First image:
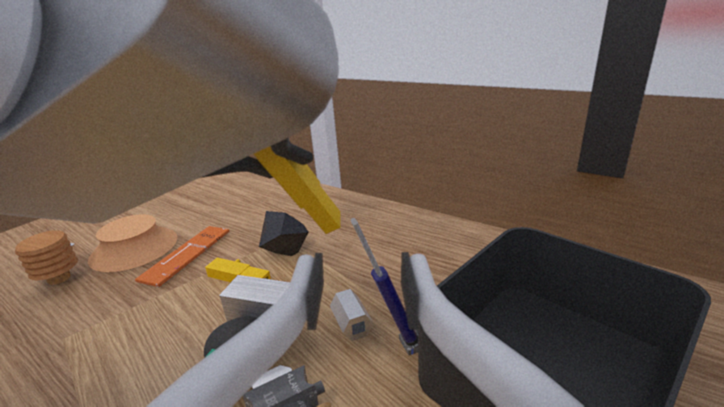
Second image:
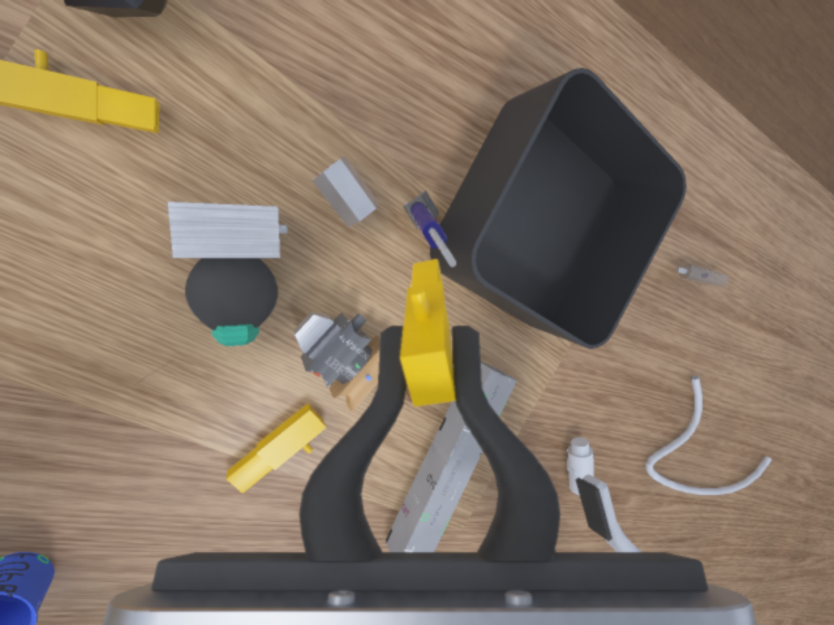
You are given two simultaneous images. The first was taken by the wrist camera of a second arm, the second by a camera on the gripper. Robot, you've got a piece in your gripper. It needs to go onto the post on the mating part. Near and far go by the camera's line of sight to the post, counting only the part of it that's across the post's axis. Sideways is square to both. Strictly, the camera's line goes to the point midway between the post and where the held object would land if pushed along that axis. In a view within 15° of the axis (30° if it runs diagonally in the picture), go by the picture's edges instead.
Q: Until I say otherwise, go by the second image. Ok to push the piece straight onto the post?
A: No. Tilt the piece's rear end 10° right and 3° closer to the camera, pivoting on its leading end. Turn it 20° counterclockwise, as seen from its rear end. Move the piece 10.6 mm right and 1.3 mm closer to the camera. Then guide it straight on.

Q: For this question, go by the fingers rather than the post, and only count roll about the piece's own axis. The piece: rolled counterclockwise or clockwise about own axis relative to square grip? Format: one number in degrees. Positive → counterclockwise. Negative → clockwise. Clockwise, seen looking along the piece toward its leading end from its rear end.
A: +11
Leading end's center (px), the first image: [333, 222]
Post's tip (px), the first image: [354, 221]
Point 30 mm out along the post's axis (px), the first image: [332, 177]
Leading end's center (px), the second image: [428, 278]
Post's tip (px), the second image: [449, 258]
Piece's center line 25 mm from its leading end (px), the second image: [428, 310]
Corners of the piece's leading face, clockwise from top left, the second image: [412, 263], [438, 258], [444, 292], [420, 297]
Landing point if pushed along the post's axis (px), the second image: [427, 273]
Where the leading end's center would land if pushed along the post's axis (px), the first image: [337, 230]

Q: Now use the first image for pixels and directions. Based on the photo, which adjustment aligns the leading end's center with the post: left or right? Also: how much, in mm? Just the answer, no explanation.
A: 10.6 mm right

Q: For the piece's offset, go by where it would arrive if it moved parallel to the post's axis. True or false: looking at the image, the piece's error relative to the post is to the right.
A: False
